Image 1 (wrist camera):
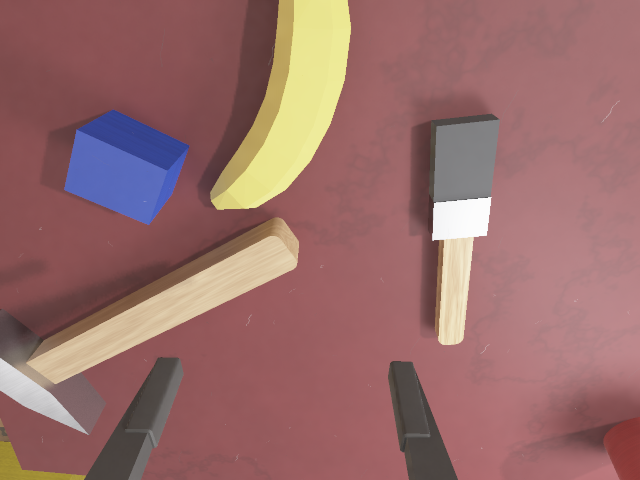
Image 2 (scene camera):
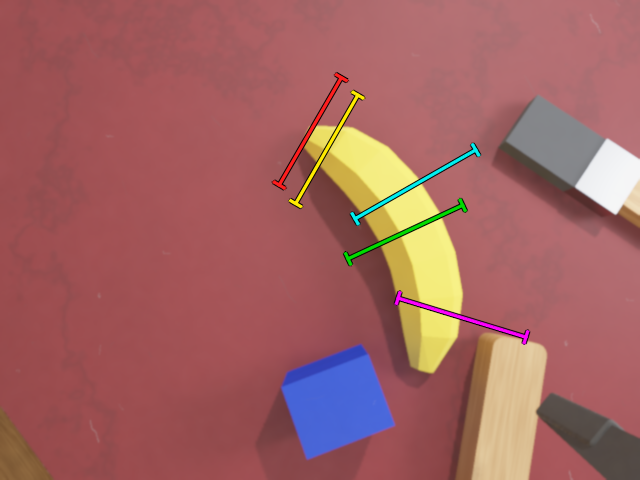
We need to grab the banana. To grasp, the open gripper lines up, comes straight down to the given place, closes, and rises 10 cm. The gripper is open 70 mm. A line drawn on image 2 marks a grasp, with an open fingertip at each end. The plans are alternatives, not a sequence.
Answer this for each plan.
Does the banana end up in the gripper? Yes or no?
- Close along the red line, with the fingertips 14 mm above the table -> No
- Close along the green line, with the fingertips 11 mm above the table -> Yes
